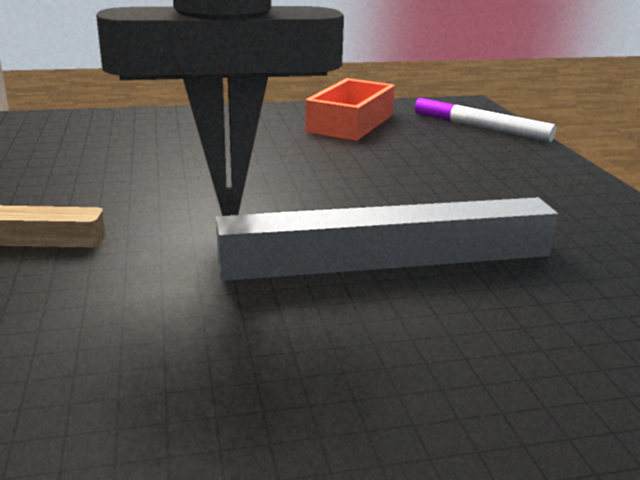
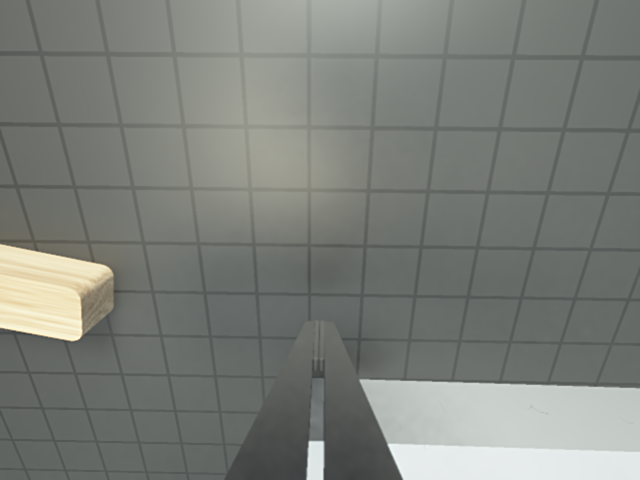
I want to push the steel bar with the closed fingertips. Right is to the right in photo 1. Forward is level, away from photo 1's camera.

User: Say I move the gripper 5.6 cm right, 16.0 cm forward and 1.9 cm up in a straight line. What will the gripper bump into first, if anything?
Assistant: Nothing
